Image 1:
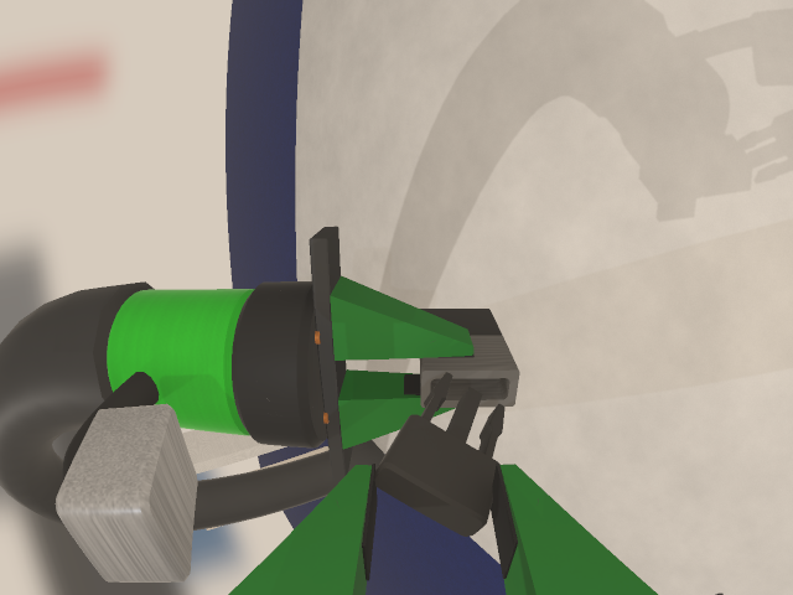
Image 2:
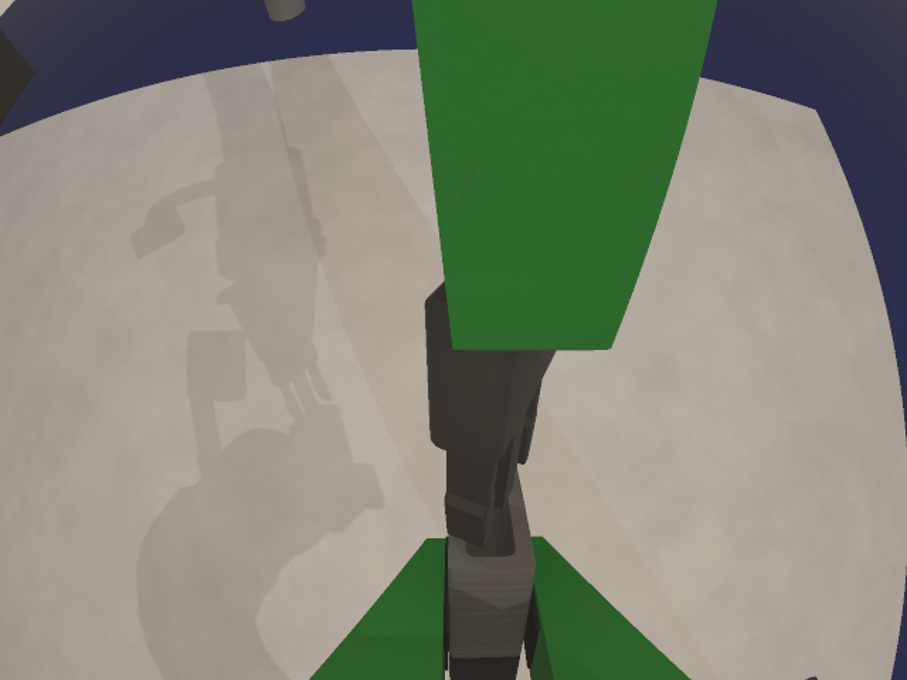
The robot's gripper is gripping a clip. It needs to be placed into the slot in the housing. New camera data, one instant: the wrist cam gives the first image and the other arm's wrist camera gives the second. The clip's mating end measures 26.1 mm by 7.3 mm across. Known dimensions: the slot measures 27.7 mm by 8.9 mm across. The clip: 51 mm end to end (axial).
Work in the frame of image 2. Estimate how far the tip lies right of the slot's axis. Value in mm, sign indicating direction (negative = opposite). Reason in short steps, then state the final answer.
Tip at (490, 492), slot at (487, 507)
Gap along the axis ≈ 3.9 mm
Pushed straight in, it lands at (489, 508)
Its miss has a component of 2.3 px right
Scale that way ≈ 5.06 px/mm
Offset = 2.3 / 5.06 = 0.5 mm
=> 0.5
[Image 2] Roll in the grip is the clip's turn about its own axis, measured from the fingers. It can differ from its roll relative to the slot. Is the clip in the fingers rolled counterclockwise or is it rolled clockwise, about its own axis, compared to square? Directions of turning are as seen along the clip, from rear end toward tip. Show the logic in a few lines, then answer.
Across its tip, its midline runs from (473, 486) to (507, 499)
Square in the fingers, that would run from (471, 492) to (509, 492)
So it's rolled about 26° clockwise
=> Clockwise
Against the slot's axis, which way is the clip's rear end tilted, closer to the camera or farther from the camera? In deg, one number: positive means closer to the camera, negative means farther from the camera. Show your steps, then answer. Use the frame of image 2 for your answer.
If it were straight, the clip would be seen about 52° from end-on
It's seen about 34° from end-on
Its rear end leans 52 - 34 = 18° closer to the camera, so its tip points farther from the camera
=> 18
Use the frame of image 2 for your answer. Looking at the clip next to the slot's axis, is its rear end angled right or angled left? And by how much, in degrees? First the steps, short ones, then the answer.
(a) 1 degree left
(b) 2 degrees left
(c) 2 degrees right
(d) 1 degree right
Tip at (490, 492)
30 mm back along its center line: (502, 378)
If it were straight, that would be at (496, 346)
The difference has a component of 6.9 px right
At about 6.4 px/mm, that's 6.9 / 6.4 = 1.1 mm
Its rear end leans asin(1.1 / 30) = 2° that way, so its tip points left
=> c
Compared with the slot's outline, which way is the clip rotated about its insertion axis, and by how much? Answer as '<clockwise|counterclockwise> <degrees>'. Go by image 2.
clockwise 26
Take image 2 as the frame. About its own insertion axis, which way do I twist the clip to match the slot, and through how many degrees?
Counterclockwise, through 26 degrees.
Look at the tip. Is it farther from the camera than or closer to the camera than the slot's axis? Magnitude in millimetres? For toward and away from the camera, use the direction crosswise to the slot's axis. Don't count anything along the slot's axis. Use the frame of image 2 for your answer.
Closer, 0.1 mm
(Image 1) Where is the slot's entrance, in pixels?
(470, 389)
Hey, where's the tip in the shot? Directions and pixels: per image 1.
(470, 396)
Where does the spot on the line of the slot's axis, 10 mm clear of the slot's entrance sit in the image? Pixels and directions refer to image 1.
(473, 405)
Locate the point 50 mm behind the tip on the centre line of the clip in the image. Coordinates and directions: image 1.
(428, 503)
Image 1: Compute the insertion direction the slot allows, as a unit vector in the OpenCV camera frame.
[0.04, -0.34, 0.94]
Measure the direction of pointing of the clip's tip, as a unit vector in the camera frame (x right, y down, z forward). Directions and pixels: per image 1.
[0.35, -0.33, 0.88]
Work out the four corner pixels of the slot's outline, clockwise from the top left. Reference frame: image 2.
(463, 468), (503, 468), (516, 556), (466, 557)
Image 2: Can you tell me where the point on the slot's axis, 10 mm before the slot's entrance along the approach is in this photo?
(489, 466)
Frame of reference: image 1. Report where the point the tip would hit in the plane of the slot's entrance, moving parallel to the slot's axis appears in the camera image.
(469, 390)
